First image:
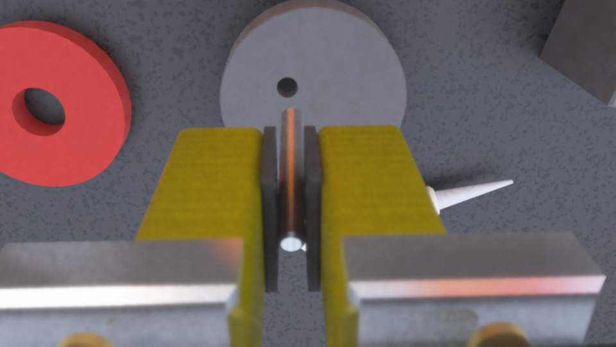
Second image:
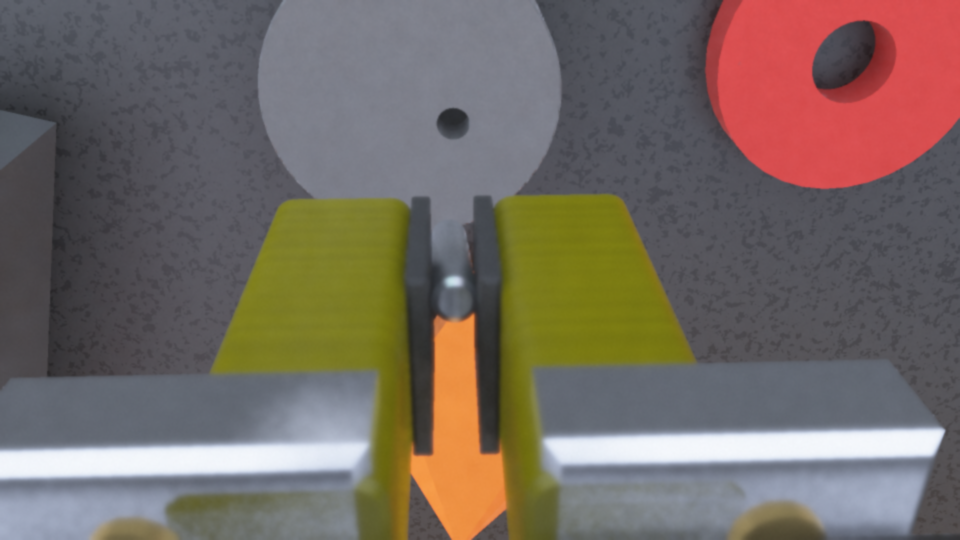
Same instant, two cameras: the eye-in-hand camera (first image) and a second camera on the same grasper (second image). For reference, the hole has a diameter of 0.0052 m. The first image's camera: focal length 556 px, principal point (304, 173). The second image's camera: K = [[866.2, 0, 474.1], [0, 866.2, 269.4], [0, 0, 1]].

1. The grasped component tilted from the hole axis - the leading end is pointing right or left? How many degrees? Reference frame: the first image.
Right, 1°
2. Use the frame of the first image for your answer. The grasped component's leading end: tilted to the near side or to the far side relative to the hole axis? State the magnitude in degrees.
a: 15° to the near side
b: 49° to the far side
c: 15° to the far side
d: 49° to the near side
a
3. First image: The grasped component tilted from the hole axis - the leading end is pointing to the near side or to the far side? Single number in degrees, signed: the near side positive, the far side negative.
15
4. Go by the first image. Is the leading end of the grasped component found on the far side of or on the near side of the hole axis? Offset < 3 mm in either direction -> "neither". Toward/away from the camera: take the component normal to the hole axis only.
Near side
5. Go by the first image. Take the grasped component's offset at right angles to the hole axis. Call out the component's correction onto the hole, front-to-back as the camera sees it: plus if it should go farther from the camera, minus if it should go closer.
+5 mm
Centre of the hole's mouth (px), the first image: (287, 87)
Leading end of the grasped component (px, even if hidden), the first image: (292, 115)
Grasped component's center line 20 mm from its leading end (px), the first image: (291, 188)
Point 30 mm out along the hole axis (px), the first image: (287, 138)
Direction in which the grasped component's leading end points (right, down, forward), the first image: [-0.01, -0.68, 0.73]
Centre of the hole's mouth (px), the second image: (453, 123)
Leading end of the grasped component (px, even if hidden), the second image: (448, 235)
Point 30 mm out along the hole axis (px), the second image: (455, 204)
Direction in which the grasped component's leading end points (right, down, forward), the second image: [-0.05, -0.23, 0.97]
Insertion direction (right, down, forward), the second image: [-0.03, -0.48, 0.88]
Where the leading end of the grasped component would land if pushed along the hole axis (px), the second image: (447, 151)
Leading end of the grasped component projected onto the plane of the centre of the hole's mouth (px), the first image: (290, 69)
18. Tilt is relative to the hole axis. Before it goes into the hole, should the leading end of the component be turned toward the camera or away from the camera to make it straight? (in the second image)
toward
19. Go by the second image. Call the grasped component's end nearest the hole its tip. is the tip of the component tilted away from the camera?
yes
